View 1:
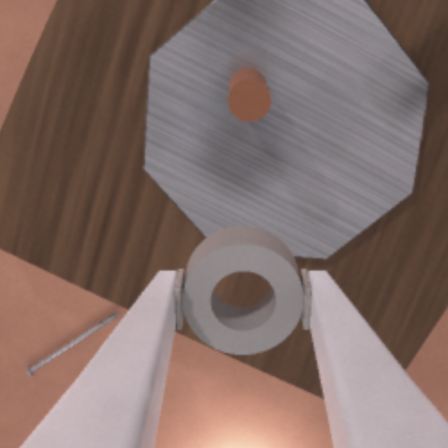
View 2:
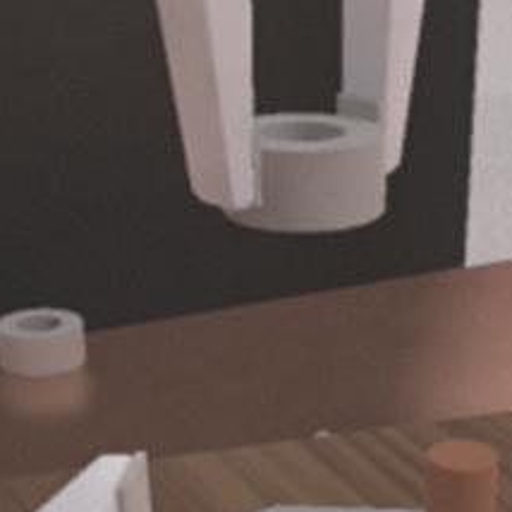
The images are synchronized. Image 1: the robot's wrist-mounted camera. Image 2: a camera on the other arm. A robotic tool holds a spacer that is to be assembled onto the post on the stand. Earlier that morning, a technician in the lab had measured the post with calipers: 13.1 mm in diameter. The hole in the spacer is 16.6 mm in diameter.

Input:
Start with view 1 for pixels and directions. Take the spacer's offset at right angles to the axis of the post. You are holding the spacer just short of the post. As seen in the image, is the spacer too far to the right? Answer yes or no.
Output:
No

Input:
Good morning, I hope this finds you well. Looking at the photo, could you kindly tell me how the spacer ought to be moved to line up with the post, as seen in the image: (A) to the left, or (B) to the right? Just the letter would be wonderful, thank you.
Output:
B

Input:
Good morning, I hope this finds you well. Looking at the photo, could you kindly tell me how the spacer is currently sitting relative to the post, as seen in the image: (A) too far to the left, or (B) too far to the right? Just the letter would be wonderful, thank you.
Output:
A

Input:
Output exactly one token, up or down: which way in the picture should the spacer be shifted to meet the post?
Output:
up

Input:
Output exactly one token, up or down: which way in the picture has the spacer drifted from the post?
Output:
down
